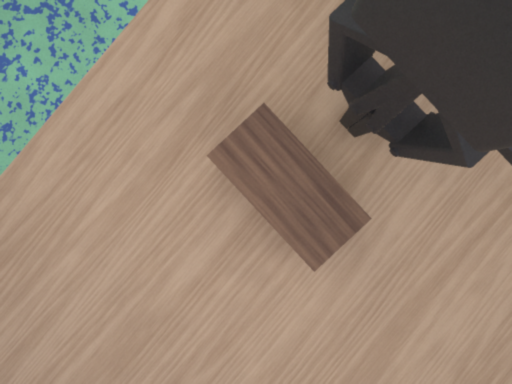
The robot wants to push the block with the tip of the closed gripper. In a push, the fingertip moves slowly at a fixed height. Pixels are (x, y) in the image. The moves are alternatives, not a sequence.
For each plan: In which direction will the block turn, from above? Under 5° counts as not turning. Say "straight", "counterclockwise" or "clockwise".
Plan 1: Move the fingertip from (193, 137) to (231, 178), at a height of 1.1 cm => counterclockwise
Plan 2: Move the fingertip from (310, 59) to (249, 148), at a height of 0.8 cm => counterclockwise
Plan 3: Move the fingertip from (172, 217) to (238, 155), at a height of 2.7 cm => clockwise
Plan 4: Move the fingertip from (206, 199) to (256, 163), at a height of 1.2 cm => clockwise
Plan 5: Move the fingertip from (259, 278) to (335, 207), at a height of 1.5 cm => counterclockwise
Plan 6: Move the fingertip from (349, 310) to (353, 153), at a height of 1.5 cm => counterclockwise
